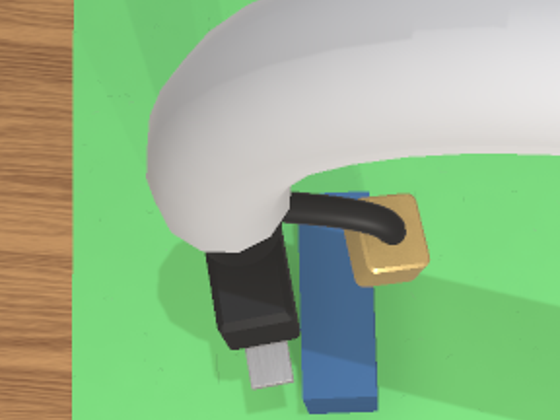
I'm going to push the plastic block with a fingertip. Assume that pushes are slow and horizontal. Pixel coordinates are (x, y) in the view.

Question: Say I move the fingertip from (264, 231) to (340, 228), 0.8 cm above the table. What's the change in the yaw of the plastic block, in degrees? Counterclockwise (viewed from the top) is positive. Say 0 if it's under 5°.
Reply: -24
